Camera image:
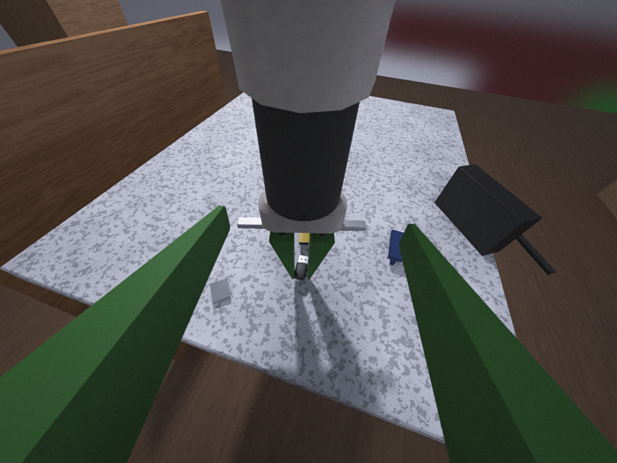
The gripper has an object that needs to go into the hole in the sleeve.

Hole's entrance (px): (304, 243)
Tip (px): (304, 256)
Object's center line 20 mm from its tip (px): (301, 269)
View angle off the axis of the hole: 54°
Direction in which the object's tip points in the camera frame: [0.17, -0.73, 0.66]
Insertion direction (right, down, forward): [0.00, -0.78, 0.63]
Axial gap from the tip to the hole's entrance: 21.9 mm
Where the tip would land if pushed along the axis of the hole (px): (304, 243)

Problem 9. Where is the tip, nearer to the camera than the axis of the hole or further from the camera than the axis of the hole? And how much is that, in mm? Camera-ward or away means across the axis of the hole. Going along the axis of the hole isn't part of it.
Can't tell exactly from this view: probably between 6.0 mm nearer and 4.0 mm further. I'd look again from closer, or from another side.

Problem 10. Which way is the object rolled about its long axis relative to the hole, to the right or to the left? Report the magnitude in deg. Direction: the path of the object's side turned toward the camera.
Hard to tell from this view: probably between 26° left and 20° right. I'd look again from closer, or from another side.

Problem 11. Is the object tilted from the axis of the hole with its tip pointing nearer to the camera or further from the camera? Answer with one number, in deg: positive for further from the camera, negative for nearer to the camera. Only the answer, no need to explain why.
3

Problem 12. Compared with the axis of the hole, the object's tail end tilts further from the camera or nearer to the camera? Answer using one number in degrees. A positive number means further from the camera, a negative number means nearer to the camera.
-3

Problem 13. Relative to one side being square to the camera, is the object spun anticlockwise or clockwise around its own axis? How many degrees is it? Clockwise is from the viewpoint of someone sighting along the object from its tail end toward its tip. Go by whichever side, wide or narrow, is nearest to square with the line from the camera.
Can't tell exactly from this view: probably between 26° clockwise and 19° anticlockwise. A closer look or another angle would help.
